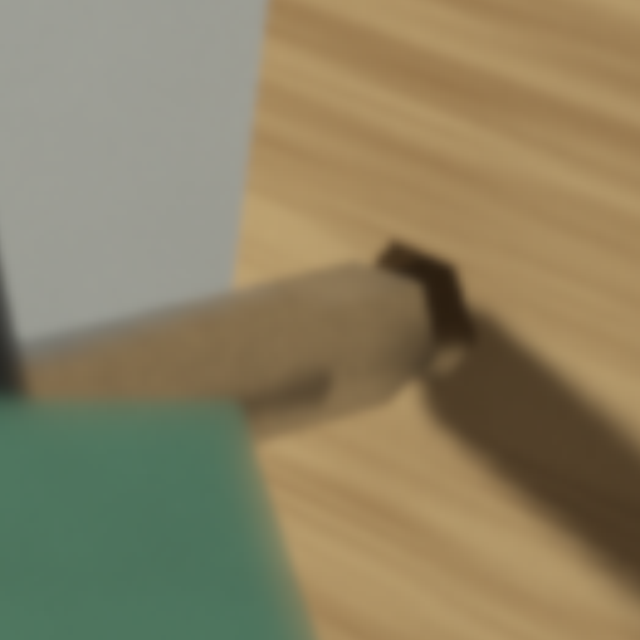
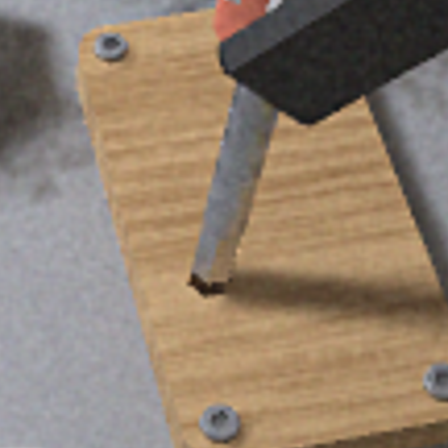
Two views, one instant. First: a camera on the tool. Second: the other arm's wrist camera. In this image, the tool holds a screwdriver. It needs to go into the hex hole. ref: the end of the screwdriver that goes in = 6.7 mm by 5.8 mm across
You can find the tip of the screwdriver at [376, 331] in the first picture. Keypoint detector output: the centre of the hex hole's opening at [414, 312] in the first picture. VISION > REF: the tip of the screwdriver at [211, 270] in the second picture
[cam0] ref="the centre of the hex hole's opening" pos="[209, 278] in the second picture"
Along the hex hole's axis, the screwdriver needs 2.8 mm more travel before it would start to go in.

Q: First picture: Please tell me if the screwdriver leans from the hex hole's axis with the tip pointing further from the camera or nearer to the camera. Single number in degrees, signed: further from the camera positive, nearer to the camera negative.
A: +13.3
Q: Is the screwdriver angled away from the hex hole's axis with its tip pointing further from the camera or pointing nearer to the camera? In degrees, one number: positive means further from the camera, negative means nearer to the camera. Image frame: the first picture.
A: +13.3
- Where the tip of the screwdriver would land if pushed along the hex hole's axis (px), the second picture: [209, 279]
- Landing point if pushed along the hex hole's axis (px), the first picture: [414, 314]
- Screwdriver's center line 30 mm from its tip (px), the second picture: [251, 121]
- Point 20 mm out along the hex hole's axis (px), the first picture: [117, 442]
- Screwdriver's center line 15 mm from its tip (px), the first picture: [202, 378]
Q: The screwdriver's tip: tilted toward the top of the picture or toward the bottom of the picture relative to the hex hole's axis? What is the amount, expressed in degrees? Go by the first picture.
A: Down, 4.1°
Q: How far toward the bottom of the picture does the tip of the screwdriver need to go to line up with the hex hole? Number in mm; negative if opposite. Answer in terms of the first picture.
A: 0
